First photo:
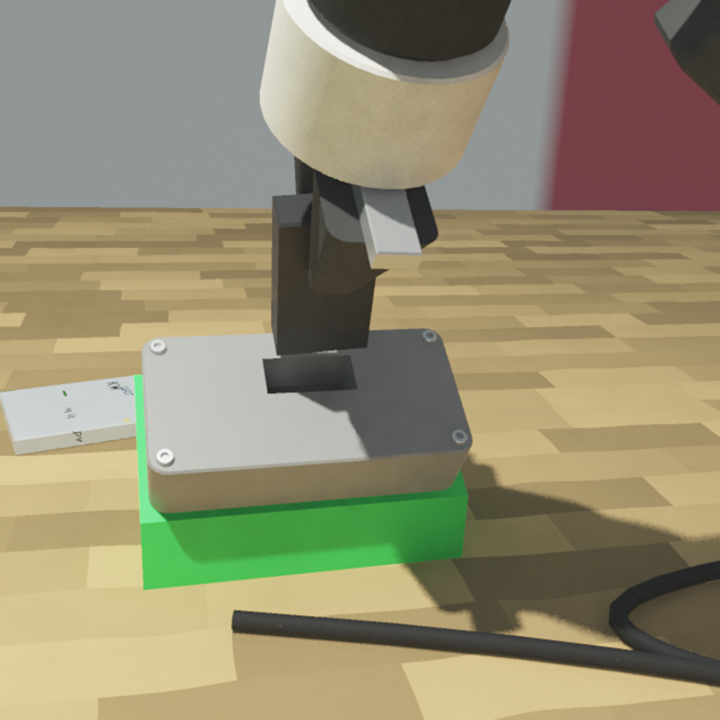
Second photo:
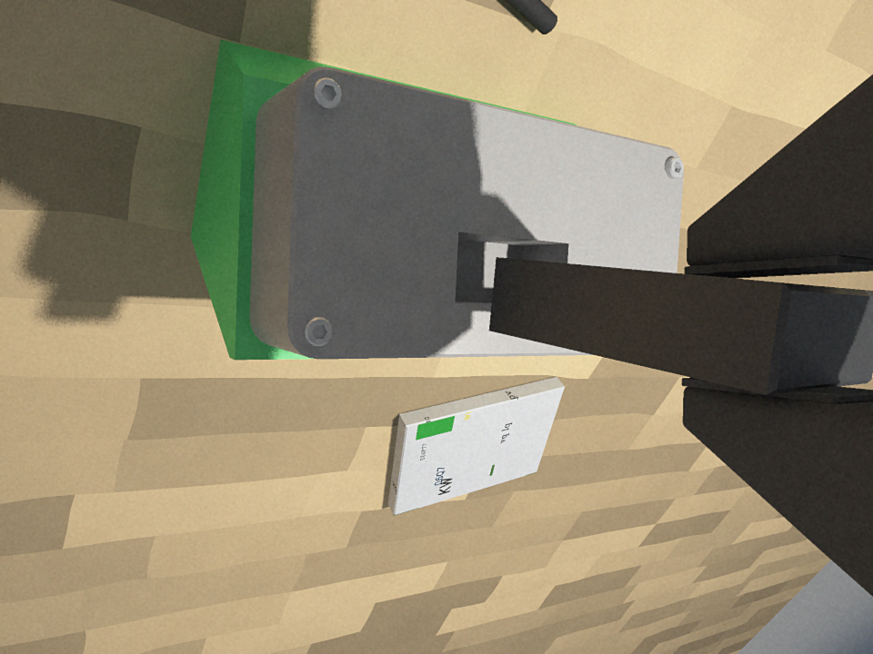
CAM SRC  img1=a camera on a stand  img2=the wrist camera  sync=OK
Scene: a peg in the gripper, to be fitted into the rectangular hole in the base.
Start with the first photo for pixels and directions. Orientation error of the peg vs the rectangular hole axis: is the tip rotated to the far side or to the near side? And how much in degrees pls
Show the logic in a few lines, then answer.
If it were straight, the peg would be seen about 40° from end-on
It's seen about 43° from end-on
Its back end leans 43 - 40 = 3° to the far side, so its tip points to the near side
Answer: near side, 3 deg

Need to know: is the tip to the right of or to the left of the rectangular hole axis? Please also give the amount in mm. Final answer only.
right, 0.4 mm

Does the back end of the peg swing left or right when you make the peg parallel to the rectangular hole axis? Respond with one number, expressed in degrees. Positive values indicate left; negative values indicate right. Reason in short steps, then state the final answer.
Tip at (318, 337)
20 mm back along its center line: (321, 295)
If it were straight, that would be at (326, 298)
The difference has a component of 5.8 px left
At about 3.08 px/mm, that's 5.8 / 3.08 = 1.9 mm
Its back end leans asin(1.9 / 20) = 5° that way, so its tip points right
Answer: -5

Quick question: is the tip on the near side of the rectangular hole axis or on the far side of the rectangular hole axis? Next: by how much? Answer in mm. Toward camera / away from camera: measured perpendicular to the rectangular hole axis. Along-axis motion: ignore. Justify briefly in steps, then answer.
The first photo: tip at (318, 337), rectangular hole at (309, 374)
The second photo: tip at (545, 296), rectangular hole at (514, 271)
Let g be the gap along the axis, d the offset away from the first photo's camera, and s the offset to the right in the first photo
s ≈ 0.4 mm
In the first photo it looks 12.7 mm out along the axis: 0.61 g + 0.79 d = 12.7
In the second photo it looks 6.4 mm out along the axis: 0.62 g - 0.28 d - 0.73 s = 6.4
Solving: g = 13.4 mm, d = 5.7 mm
Answer: far side, 5.7 mm
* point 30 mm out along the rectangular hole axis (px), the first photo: (321, 318)
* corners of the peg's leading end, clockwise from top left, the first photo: (273, 328), (356, 321), (363, 347), (278, 355)
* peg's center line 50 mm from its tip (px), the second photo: (787, 332)
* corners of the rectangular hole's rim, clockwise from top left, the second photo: (458, 231), (568, 243), (565, 307), (455, 303)
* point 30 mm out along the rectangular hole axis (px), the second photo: (614, 271)
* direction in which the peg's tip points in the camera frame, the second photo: [-0.58, -0.14, 0.80]
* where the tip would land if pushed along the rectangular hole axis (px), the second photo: (506, 294)
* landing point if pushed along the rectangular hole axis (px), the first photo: (313, 362)
